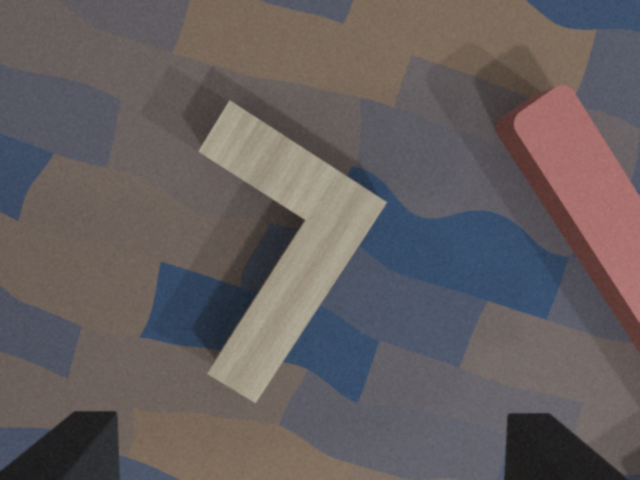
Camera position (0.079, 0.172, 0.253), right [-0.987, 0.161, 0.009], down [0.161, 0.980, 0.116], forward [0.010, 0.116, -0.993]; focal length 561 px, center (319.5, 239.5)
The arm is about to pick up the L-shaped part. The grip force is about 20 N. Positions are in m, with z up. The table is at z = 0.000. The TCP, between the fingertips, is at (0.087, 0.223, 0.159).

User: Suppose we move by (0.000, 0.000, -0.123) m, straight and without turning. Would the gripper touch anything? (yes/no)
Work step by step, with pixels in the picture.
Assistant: Path of the gripper's tip: (312, 471) to (313, 307)
Height above the table: 0.159 m to 0.036 m
Nothing is in the way.
Answer: no

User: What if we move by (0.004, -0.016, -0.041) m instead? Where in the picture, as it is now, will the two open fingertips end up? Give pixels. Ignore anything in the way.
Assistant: (148, 326) and (425, 328)

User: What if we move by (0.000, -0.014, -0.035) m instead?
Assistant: (158, 335) and (447, 337)
